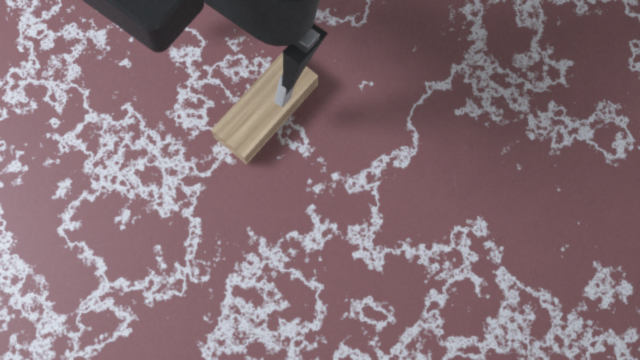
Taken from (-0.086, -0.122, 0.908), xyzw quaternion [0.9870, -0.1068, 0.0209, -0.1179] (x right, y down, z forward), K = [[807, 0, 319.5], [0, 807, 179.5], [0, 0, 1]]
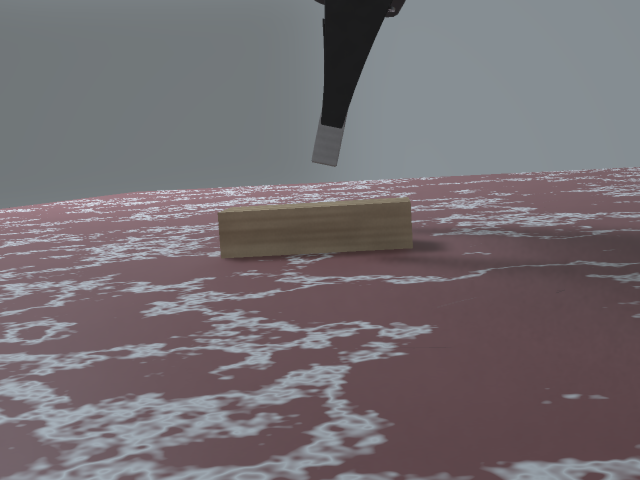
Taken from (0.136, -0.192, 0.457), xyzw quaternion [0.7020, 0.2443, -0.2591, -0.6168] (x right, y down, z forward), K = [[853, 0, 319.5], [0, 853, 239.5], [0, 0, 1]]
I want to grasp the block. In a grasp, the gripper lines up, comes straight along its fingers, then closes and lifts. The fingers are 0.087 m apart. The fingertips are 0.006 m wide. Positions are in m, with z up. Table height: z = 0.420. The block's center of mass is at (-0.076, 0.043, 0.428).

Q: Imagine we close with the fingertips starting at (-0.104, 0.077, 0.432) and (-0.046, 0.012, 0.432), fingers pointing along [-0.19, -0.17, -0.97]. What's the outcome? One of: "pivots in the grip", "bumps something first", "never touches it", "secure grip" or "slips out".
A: secure grip
